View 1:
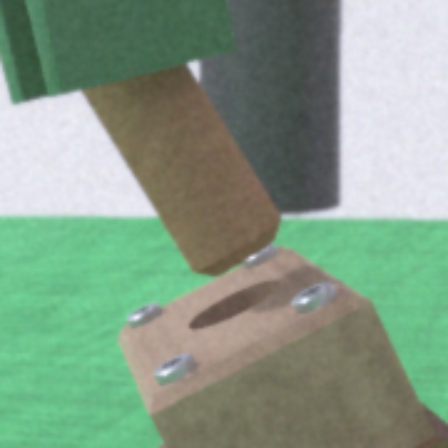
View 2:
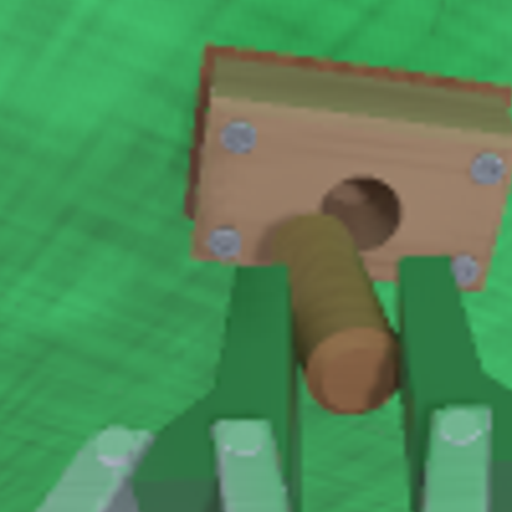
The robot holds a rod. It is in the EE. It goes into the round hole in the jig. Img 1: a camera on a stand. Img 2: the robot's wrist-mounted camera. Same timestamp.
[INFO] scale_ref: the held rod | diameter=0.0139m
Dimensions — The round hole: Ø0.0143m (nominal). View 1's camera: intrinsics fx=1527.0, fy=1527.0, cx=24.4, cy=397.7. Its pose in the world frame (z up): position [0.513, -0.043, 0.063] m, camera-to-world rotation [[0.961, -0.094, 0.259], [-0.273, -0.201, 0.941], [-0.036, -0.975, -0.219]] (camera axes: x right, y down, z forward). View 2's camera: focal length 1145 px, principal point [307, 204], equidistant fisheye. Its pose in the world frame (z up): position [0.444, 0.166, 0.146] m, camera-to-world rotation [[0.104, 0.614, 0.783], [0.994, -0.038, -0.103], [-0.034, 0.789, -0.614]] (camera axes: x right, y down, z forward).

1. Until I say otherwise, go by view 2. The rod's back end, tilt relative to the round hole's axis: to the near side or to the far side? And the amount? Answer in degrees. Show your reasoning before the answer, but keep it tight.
Tip at [310, 246]
30 mm back along its center line: [342, 335]
If it were straight, that would be at [318, 348]
The difference has a component of 8.9 px to the near side
At about 5.84 px/mm, that's 8.9 / 5.84 = 1.5 mm
Its back end leans asin(1.5 / 30) = 3° that way, so its tip points to the far side
Answer: Near side, 3 degrees

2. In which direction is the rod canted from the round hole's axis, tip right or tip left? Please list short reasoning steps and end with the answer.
Tip at [310, 246]
30 mm back along its center line: [342, 335]
If it were straight, that would be at [318, 348]
The difference has a component of 25.5 px right
At about 7.03 px/mm, that's 25.5 / 7.03 = 3.6 mm
Its back end leans asin(3.6 / 30) = 7° that way, so its tip points left
Answer: Left

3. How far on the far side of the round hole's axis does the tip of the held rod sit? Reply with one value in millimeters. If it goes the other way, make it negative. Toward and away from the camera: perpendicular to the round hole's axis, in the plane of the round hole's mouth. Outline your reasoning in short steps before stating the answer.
View 2: tip at [310, 246], round hole at [360, 214]
View 1: tip at [244, 257], round hole at [233, 304]
Let g be the gap along the axis, d the offset away from view 2's camera, and s the offset to the right in view 2
s ≈ -9.0 mm
In view 2 it looks 3.8 mm out along the axis: 0.46 g + 0.88 d + 0.04 s = 3.8
In view 1 it looks 5.0 mm out along the axis: 0.98 g + 0.07 d + 0.2 s = 5.0
Solving: g = 6.9 mm, d = 1.1 mm
Answer: +1.1
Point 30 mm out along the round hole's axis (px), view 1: [138, 113]
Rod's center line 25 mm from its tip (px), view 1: [146, 98]
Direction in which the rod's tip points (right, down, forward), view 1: [0.54, 0.84, 0.09]
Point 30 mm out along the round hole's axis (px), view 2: [376, 307]
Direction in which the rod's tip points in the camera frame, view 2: [-0.15, -0.39, 0.91]
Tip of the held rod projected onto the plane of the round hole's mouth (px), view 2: [308, 227]
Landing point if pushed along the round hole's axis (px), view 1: [266, 302]

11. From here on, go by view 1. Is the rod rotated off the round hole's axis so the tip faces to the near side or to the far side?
Near side

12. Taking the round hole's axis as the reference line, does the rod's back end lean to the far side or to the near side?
Far side
